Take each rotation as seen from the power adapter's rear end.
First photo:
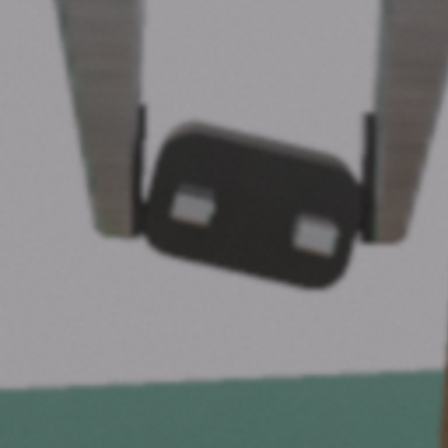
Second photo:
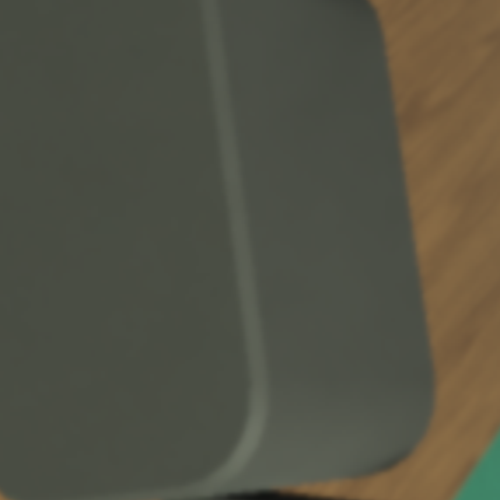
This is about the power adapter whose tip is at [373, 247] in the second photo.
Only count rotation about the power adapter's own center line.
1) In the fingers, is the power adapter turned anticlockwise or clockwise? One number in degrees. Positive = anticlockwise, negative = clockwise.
12

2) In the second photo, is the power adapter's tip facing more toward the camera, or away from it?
away
